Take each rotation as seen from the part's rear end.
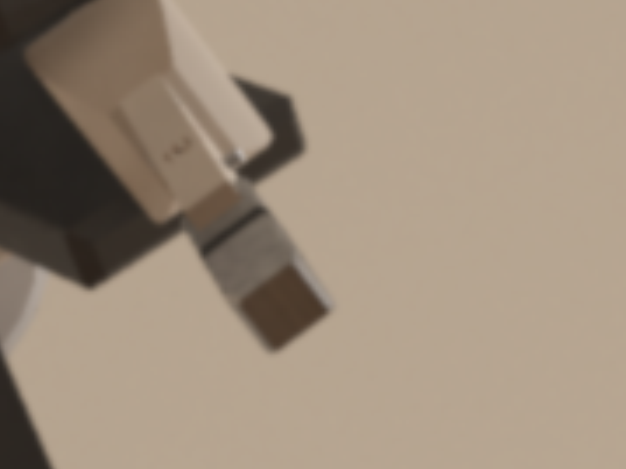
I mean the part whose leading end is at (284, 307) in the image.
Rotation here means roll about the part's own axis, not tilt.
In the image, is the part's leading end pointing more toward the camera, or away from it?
Toward
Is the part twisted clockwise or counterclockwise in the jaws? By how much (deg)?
Clockwise, 17 degrees
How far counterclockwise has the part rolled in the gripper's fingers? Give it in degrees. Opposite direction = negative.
-17
